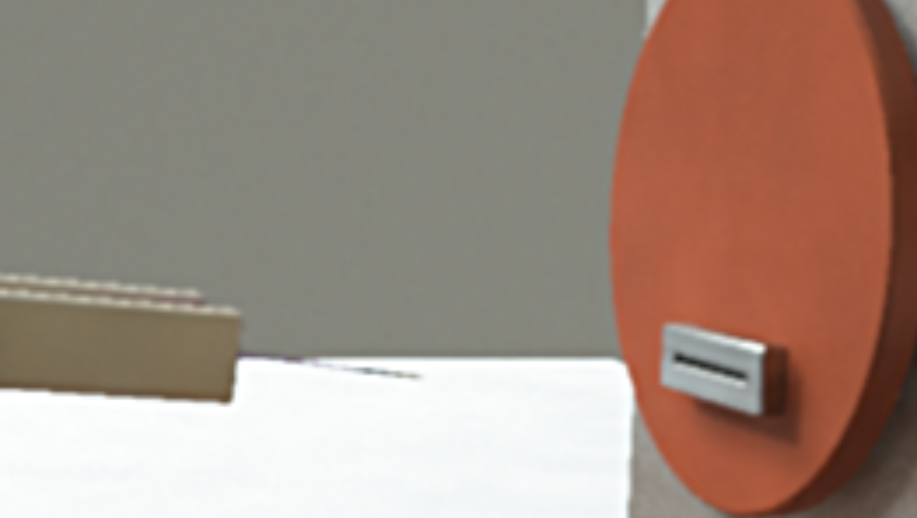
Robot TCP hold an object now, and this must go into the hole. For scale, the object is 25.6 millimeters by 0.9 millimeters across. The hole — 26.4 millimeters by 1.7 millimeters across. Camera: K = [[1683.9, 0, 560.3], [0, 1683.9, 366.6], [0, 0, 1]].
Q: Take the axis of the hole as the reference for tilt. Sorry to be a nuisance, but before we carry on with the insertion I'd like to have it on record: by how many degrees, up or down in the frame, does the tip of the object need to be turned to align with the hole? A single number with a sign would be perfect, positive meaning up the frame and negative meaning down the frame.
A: +8°

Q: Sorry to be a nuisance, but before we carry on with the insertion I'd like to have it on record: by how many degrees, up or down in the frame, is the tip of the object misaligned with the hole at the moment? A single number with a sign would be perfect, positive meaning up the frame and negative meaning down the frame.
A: -8°

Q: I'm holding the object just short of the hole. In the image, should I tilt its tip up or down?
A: Up

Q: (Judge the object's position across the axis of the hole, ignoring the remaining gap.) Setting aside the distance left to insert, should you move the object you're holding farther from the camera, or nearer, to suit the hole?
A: Nearer

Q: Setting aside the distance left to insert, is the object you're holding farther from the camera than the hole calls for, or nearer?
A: Farther

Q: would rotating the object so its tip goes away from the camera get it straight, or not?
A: yes

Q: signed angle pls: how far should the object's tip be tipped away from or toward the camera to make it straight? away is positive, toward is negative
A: +21°
